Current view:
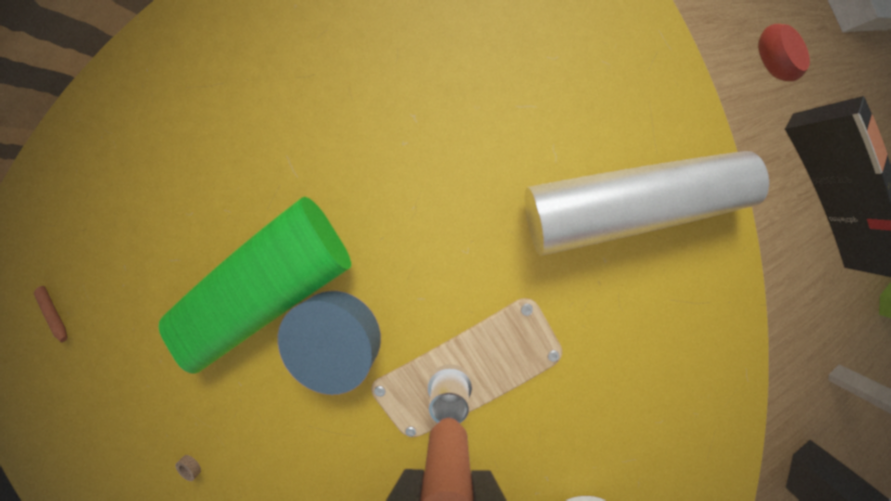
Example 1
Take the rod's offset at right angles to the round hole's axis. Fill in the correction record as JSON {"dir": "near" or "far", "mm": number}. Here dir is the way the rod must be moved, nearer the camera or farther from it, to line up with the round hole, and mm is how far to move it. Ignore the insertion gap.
{"dir": "near", "mm": 1}
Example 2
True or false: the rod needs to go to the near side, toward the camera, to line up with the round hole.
True
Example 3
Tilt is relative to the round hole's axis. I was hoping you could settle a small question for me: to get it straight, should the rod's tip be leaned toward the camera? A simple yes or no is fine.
Yes
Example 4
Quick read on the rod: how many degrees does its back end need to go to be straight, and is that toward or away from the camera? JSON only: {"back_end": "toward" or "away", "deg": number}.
{"back_end": "away", "deg": 7}
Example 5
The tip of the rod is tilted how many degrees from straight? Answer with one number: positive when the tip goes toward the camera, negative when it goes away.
-7°
